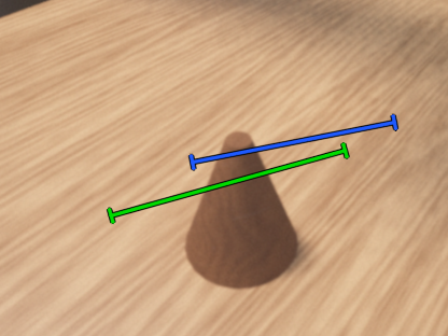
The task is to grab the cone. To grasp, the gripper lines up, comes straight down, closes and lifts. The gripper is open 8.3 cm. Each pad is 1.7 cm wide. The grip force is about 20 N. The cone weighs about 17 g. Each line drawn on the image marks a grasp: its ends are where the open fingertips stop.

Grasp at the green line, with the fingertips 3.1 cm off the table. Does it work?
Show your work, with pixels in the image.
Open fingertips: (111, 215) and (345, 150)
Way in: clear.
The fingers overlap it by 1.8 cm from their tips.
Width at the pads: 1.9 cm
Once gripped, the pads press on it about 20° from head-on.
Weight: about 17 g
Center of mass: (241, 214), 0.0 cm horizontally from the middle of where it's gripped
The pads can hold that.
Answer: Yes.
